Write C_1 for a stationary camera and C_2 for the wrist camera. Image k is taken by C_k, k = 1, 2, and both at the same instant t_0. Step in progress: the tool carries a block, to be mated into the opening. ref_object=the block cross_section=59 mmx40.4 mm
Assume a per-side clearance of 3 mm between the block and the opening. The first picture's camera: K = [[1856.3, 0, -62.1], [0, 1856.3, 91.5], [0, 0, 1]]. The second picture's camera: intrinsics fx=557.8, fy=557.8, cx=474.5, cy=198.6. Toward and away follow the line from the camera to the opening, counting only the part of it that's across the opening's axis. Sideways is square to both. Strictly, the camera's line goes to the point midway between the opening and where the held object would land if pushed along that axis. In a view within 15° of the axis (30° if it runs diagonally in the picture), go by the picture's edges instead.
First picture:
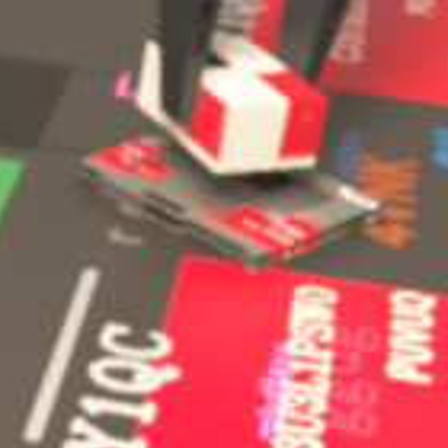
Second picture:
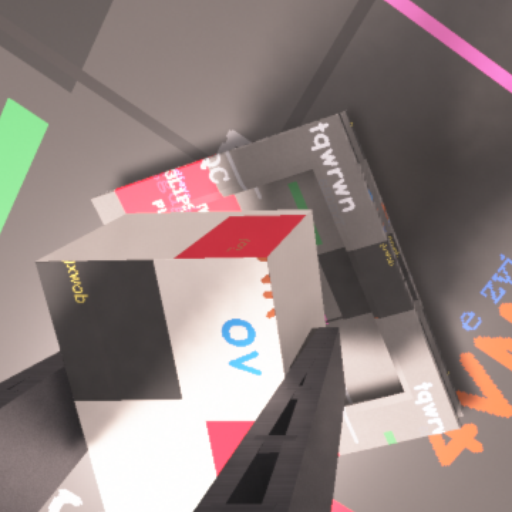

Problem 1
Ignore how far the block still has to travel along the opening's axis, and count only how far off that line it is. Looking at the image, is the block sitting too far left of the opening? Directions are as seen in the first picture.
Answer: Yes

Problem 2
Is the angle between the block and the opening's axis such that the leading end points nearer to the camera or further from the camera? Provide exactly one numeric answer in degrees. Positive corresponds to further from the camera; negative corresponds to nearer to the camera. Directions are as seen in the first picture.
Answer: -1

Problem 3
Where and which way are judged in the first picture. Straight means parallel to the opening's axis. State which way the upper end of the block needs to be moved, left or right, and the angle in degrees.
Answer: Left, 4 degrees

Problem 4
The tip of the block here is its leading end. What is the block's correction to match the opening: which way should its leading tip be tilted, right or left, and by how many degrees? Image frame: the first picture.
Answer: Right, 4 degrees

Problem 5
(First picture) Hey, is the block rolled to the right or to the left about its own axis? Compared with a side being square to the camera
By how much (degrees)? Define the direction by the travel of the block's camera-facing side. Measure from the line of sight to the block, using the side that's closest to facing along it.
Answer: right, 35°

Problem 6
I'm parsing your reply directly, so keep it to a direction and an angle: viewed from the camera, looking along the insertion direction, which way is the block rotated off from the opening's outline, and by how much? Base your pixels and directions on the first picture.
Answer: clockwise 17°

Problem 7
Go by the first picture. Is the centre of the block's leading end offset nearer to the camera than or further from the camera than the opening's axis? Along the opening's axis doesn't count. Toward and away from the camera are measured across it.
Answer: further

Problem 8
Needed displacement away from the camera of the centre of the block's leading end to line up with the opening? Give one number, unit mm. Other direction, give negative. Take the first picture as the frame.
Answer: -1.9
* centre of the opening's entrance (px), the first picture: (226, 179)
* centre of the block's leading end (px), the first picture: (222, 134)
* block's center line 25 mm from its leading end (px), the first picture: (235, 72)
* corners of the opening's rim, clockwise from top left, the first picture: (120, 162), (204, 133), (335, 195), (250, 229)
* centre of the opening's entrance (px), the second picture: (280, 310)
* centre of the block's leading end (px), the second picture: (239, 331)
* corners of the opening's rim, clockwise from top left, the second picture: (149, 222), (311, 169), (404, 394), (253, 430)
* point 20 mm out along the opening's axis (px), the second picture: (243, 351)
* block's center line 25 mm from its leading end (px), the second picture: (184, 401)
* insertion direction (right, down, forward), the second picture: [0.09, -0.28, 0.96]
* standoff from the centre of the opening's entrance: 17.2 mm
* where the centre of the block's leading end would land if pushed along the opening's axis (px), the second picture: (272, 298)
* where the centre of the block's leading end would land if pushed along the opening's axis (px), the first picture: (217, 175)

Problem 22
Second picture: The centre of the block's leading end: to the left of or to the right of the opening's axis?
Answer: left

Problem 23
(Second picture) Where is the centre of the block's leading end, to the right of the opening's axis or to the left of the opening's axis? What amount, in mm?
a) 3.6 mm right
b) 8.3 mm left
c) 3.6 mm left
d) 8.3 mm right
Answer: c
